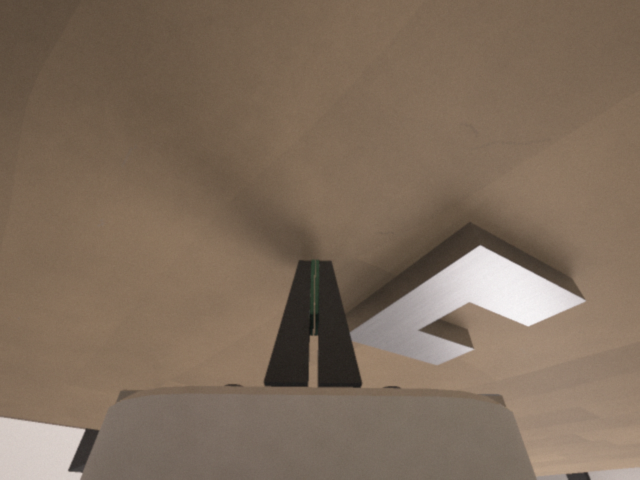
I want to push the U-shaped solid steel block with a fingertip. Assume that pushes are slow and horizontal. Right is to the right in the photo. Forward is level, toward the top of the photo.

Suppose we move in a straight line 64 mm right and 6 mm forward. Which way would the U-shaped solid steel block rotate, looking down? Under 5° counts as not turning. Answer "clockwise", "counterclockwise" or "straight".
clockwise

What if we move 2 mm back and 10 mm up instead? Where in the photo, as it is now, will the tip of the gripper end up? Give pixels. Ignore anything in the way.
(314, 298)

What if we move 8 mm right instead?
(336, 272)

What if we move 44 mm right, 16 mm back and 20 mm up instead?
(436, 343)

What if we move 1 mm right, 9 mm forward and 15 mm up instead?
(318, 295)

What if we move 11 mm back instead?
(315, 289)
